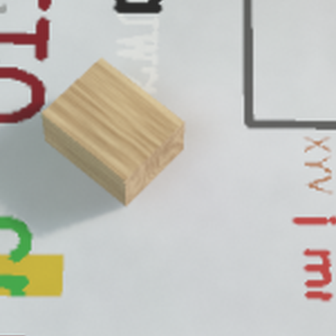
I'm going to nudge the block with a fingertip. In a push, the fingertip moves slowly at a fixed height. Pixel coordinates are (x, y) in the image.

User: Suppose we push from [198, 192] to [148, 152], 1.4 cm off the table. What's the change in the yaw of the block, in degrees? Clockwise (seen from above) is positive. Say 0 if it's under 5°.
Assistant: 0
